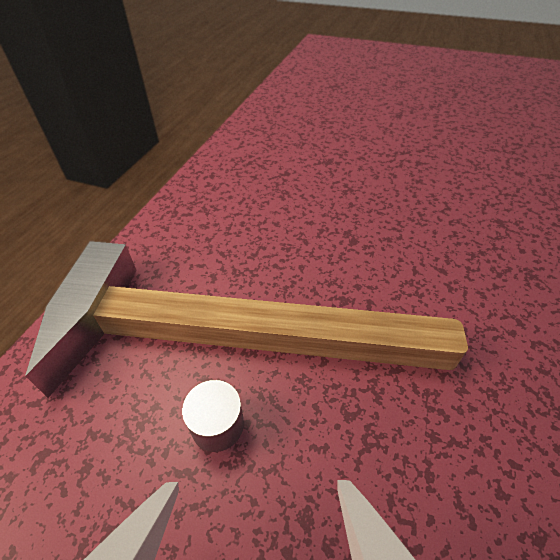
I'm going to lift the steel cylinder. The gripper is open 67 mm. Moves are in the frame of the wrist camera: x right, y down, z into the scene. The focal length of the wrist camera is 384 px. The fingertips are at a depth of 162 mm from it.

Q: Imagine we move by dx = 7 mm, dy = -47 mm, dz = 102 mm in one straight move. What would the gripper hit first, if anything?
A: The steel cylinder

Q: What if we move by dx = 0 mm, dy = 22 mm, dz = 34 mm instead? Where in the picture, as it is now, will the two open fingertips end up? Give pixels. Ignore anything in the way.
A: [196, 493] and [327, 492]

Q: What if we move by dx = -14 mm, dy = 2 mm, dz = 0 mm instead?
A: [145, 491] and [304, 489]

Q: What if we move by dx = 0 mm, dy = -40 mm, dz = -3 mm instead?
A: [176, 394] and [338, 392]
